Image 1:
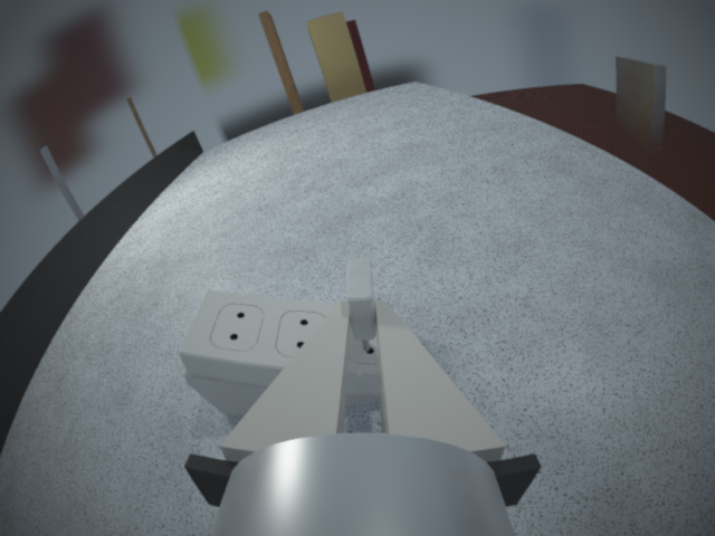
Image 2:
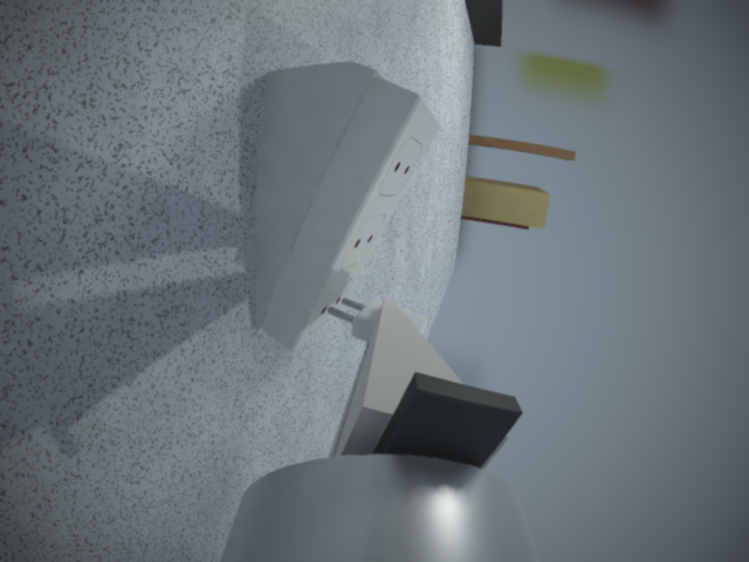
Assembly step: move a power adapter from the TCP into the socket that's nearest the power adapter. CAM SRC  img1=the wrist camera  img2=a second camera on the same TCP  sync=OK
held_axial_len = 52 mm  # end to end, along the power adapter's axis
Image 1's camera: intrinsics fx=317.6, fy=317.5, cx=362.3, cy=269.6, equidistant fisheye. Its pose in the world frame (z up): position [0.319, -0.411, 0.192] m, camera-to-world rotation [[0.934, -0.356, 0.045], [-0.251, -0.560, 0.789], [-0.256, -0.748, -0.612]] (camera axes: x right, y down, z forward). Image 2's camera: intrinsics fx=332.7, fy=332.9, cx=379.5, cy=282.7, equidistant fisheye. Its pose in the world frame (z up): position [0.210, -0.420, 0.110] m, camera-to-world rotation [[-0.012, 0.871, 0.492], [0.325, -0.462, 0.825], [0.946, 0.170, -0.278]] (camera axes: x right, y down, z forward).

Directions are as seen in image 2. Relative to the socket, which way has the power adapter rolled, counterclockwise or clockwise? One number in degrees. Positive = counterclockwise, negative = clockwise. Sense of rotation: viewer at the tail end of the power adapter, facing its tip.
-1
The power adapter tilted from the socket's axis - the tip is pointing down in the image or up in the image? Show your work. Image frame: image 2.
Tip at (336, 304)
20 mm back along its center line: (367, 317)
If it were straight, that would be at (364, 324)
The difference has a component of 7.0 px up in the image
At about 1.76 px/mm, that's 7.0 / 1.76 = 4.0 mm
Its tail end leans asin(4.0 / 20) = 12° that way, so its tip points down in the image
Answer: down
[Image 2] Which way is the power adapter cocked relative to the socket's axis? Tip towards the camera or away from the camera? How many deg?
6 degrees away
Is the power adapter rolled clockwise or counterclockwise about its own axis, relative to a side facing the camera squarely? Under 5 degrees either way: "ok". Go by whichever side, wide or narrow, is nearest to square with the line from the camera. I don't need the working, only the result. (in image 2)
counterclockwise
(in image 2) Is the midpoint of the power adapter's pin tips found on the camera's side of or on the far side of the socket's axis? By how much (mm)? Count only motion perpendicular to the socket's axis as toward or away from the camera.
1.7 mm to the camera's side
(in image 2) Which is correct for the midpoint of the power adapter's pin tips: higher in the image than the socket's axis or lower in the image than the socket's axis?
higher
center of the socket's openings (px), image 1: (369, 339)
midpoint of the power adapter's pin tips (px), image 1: (366, 337)
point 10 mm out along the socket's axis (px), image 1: (371, 329)
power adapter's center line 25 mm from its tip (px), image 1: (363, 310)
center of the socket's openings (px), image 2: (331, 305)
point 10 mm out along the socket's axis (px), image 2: (345, 314)
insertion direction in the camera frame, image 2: [-0.83, -0.53, 0.14]
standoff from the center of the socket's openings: 2.5 mm
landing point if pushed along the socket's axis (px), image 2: (332, 302)
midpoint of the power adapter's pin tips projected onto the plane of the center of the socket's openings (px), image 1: (365, 339)
